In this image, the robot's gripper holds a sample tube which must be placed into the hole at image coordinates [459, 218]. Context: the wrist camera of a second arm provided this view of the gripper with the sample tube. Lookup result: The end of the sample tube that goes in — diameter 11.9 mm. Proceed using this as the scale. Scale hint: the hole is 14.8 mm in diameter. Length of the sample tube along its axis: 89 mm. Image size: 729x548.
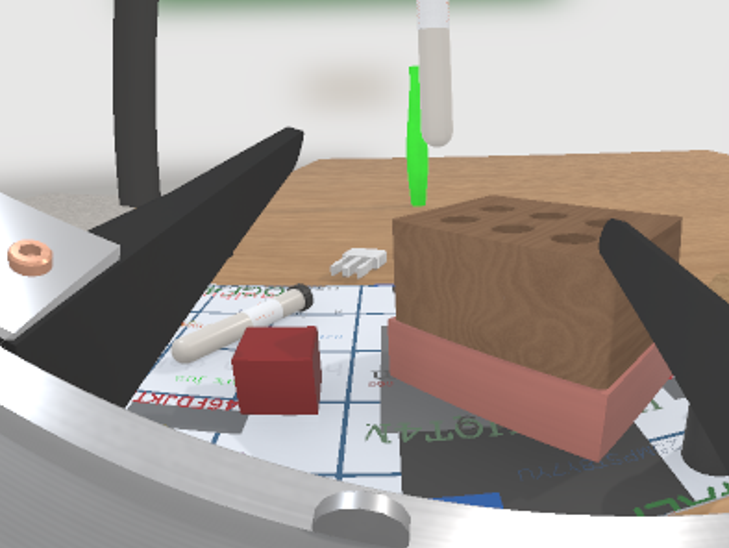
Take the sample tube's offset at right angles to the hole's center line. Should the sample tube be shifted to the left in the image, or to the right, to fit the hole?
It should be shifted to the right.
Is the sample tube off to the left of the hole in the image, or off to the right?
It's off to the left.
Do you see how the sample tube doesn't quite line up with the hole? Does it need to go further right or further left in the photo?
It needs to go further right.
